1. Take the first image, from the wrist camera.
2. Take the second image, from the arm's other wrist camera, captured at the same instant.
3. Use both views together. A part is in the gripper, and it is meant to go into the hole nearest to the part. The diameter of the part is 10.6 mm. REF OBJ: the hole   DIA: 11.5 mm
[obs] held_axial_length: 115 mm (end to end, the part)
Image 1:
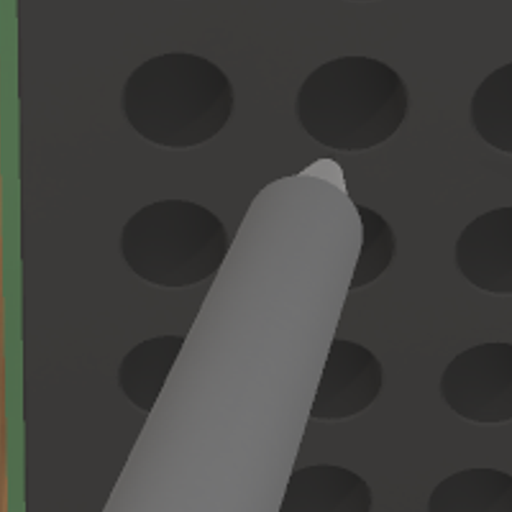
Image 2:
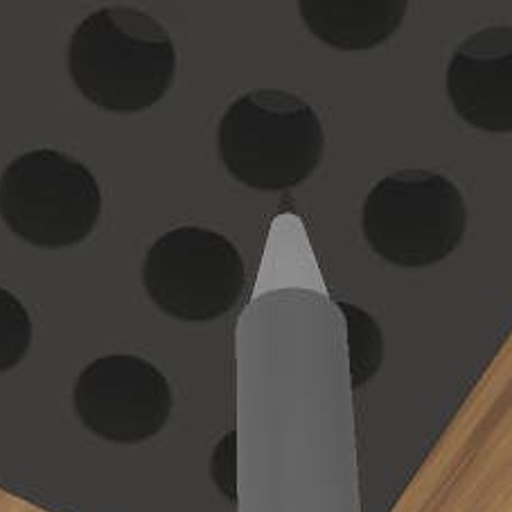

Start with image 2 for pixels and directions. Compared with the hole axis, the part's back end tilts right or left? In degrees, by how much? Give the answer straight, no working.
6° right
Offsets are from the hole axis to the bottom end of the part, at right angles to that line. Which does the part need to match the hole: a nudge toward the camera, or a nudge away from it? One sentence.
It needs a nudge toward the camera.
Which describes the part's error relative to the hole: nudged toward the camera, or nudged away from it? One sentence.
It's nudged away from the camera.
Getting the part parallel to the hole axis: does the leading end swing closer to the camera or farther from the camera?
Farther
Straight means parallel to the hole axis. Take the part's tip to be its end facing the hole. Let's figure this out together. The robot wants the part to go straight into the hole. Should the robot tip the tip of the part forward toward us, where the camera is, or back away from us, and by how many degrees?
Back away from us, 17 degrees.
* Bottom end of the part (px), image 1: [333, 157]
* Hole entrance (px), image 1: [352, 106]
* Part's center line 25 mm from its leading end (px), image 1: [297, 246]
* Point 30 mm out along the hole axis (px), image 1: [378, 276]
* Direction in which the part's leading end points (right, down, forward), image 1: [0.22, -0.24, 0.95]
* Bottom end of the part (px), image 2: [285, 193]
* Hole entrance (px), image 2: [270, 141]
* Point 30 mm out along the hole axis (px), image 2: [253, 241]
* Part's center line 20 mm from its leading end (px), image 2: [291, 321]
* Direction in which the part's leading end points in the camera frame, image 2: [-0.04, -0.69, 0.72]
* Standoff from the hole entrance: 11.1 mm
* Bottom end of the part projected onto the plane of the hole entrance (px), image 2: [290, 159]
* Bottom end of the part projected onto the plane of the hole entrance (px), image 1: [325, 99]
